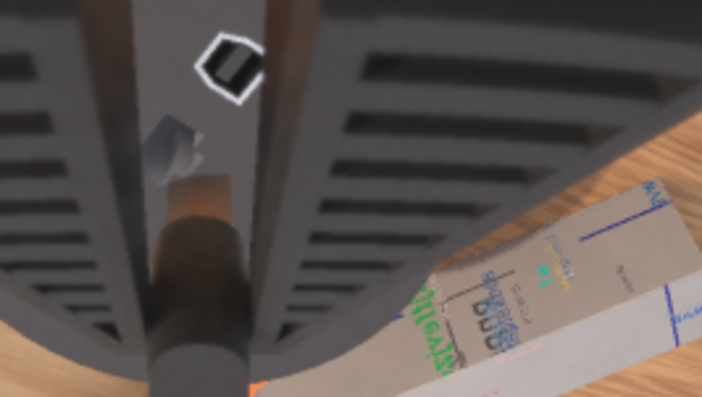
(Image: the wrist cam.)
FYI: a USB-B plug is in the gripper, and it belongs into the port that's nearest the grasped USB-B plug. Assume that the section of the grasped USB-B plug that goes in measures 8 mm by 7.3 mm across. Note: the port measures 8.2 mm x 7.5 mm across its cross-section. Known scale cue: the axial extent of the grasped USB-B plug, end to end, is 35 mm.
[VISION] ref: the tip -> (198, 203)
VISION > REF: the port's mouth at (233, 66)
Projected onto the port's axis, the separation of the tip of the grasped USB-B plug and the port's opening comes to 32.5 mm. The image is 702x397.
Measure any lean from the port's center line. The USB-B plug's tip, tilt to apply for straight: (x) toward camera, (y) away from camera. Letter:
x

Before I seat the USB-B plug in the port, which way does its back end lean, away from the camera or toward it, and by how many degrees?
Toward the camera, by 8.0 degrees.

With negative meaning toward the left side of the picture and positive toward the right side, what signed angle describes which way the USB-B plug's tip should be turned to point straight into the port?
+4.1°

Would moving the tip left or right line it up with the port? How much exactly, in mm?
2.0 mm right

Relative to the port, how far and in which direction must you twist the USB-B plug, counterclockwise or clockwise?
Twist it 33.8° clockwise.

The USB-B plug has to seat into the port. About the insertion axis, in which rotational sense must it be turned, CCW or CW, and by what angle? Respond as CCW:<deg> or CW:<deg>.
CW:33.8

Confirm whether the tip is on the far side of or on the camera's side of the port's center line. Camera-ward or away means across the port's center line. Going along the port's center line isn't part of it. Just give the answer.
Far side

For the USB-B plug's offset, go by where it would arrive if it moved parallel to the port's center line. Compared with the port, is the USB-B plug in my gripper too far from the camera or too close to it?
It's too far from the camera.
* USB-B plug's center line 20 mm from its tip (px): (198, 296)
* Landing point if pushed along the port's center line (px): (218, 73)
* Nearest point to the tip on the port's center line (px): (216, 194)
